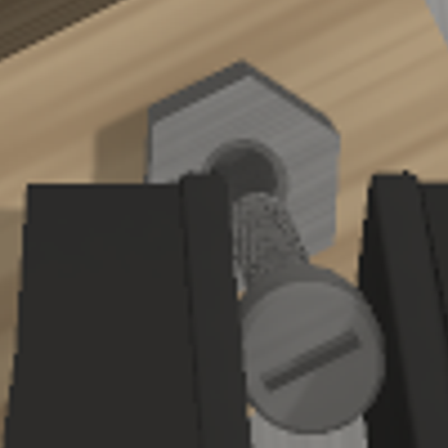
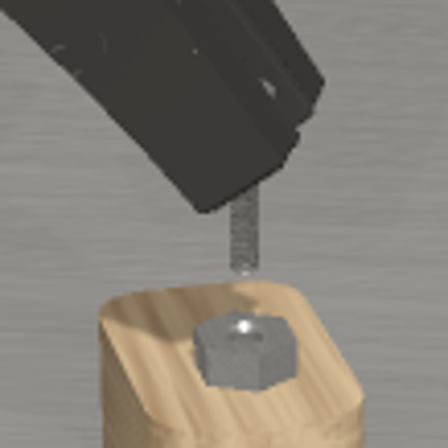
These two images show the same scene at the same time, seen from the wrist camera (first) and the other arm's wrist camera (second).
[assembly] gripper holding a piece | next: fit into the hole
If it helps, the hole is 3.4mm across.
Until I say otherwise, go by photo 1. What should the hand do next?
It's lined up and straight, so slide it straight in.
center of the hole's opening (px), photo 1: [243, 184]
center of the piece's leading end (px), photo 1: [258, 223]
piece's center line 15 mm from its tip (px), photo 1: [298, 327]
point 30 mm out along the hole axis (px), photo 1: [325, 398]
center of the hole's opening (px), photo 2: [245, 332]
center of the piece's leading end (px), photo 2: [244, 268]
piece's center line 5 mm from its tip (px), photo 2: [244, 221]
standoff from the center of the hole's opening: 7.0 mm
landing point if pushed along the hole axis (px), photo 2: [245, 332]
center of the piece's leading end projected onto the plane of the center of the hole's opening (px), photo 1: [243, 185]

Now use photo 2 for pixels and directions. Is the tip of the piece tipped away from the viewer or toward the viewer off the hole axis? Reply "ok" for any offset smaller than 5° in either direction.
ok

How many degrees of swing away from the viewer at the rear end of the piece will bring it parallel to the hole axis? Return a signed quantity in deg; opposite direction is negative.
0

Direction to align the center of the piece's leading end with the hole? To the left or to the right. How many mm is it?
0.0 mm
